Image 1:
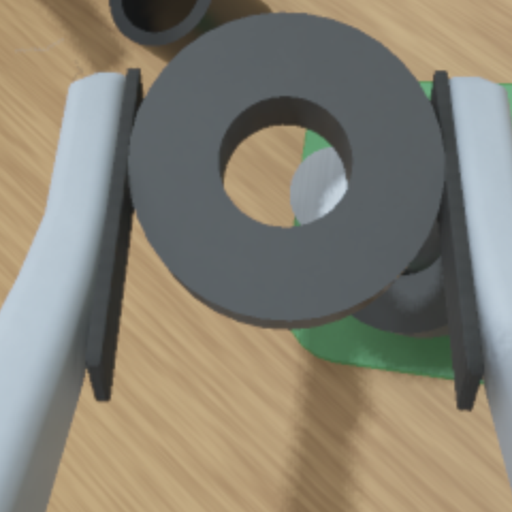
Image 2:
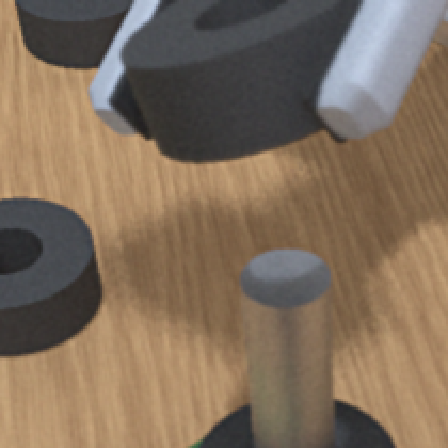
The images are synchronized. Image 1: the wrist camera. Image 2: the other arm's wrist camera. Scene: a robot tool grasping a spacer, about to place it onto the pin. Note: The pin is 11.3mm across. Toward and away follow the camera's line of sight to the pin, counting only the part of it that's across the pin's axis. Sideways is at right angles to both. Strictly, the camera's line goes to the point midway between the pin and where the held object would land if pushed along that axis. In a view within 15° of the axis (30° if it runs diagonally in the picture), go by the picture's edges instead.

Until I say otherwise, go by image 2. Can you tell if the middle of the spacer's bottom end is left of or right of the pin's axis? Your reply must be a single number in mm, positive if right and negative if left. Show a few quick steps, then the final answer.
Leading end at [280, 99], pin at [285, 278]
Gap along the axis ≈ 21.9 mm
Pushed straight on, it lands at [289, 257]
Its miss has a component of 4.8 px right
Scale that way ≈ 8.03 px/mm
Offset = 4.8 / 8.03 = 0.6 mm
Answer: +0.6

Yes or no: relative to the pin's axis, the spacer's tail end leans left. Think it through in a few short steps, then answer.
Leading end at [280, 99]
10 mm back along its center line: [250, 10]
If it were straight, that would be at [276, 14]
The difference has a component of 26.1 px left
At about 9.32 px/mm, that's 26.1 / 9.32 = 2.8 mm
Its tail end leans asin(2.8 / 10) = 16° that way, so its leading end points right
Answer: yes

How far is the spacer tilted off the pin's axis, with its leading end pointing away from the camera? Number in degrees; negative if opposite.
-14

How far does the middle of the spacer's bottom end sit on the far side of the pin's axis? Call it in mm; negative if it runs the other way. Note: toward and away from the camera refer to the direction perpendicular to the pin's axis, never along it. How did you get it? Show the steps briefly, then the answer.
Image 2: leading end at [280, 99], pin at [285, 278]
Image 1: leading end at [285, 184], pin at [332, 191]
Let g be the gap along the axis, d the offset away from image 2's camera, and s the offset to the right in image 2
s ≈ 0.6 mm
In image 2 it looks 19.5 mm out along the axis: 0.78 g + 0.63 d = 19.5
In image 1 it looks 4.7 mm out along the axis: 0.37 g - 0.89 d + 0.27 s = 4.7
Solving: g = 21.8 mm, d = 4.0 mm
Answer: +4.0
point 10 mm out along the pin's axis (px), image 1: [304, 175]
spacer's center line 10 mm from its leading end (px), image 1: [285, 162]
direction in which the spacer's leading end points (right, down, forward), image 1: [0.04, 0.26, 0.96]
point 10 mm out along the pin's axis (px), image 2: [281, 210]
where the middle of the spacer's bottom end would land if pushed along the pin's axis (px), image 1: [350, 217]

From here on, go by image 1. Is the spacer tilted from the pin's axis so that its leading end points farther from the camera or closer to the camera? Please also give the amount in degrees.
18 degrees farther
